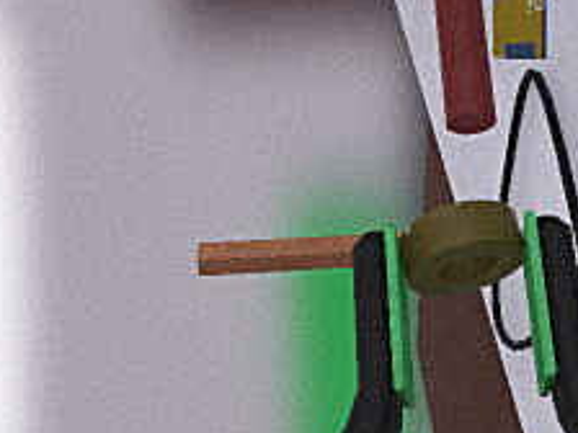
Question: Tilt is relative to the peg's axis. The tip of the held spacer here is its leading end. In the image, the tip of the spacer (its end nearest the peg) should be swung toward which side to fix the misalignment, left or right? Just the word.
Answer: right
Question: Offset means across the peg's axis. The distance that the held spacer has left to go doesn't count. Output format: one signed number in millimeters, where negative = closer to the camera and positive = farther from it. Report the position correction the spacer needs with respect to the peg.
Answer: 1
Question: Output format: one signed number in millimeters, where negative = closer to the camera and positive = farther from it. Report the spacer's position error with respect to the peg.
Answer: -1
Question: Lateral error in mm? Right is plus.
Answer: -3 mm
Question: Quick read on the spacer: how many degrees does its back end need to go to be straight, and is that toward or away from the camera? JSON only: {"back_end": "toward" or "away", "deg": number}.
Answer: {"back_end": "away", "deg": 6}
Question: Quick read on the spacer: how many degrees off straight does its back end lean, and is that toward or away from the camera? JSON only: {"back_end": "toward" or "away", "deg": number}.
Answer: {"back_end": "toward", "deg": 6}
